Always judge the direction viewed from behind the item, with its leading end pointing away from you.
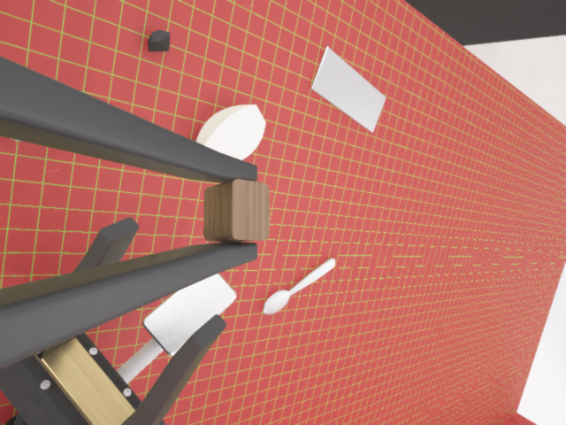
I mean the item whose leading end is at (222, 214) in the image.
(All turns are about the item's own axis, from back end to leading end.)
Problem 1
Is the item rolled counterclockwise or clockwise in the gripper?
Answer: Clockwise
